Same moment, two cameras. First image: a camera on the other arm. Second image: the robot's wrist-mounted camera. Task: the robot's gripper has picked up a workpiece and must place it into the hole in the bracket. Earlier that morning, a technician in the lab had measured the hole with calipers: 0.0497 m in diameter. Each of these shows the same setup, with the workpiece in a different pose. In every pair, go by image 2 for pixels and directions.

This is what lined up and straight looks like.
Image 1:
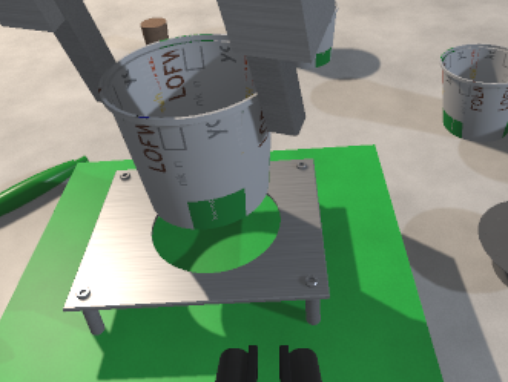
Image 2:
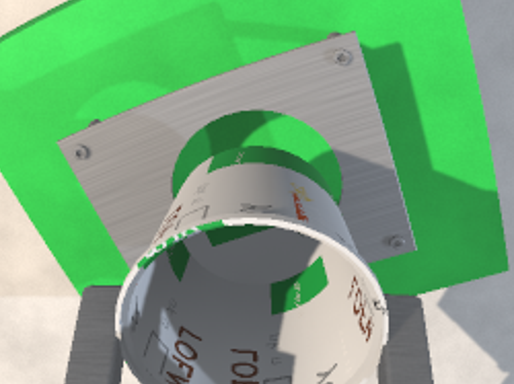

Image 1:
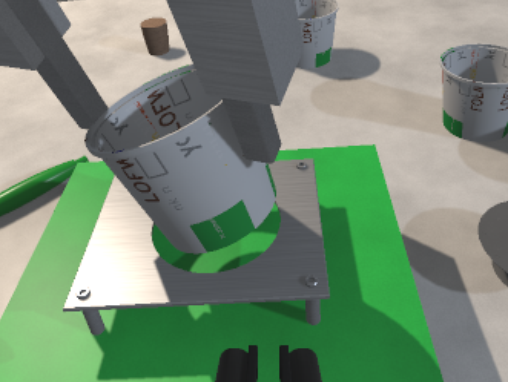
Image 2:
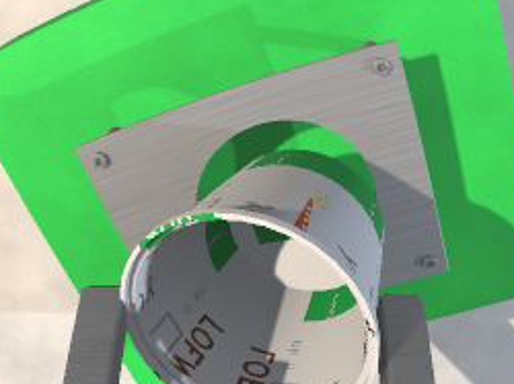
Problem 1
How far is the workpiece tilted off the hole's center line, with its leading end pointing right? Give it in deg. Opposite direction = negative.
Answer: 17.6
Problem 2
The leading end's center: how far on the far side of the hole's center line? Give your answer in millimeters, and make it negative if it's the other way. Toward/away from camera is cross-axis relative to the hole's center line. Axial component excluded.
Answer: 2.0

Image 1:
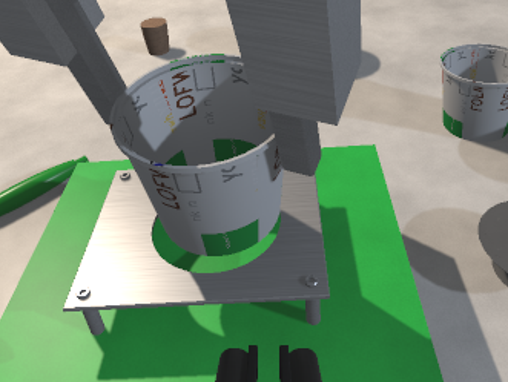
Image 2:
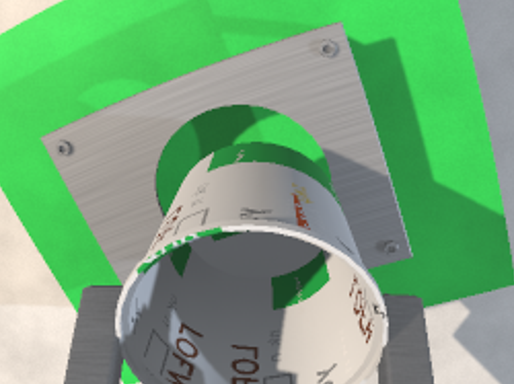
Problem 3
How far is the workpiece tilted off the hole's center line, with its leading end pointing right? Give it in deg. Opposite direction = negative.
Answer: -3.7
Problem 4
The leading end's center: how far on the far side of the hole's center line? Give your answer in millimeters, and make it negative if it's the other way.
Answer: 1.5

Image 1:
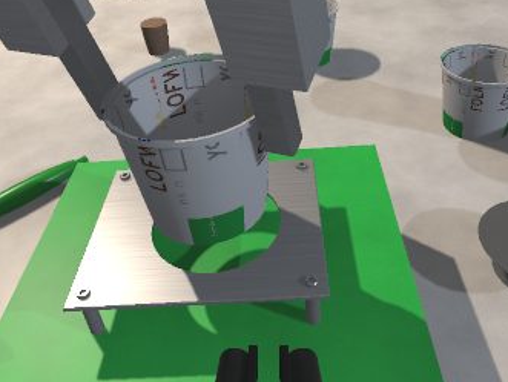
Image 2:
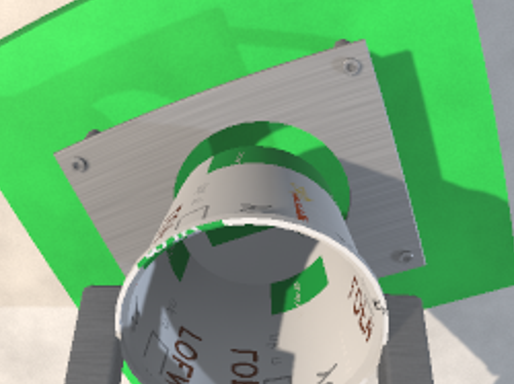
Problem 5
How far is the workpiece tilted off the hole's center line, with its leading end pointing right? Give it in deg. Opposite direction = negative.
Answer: 0.0
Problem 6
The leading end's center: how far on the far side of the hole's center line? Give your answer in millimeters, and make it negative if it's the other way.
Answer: -0.2
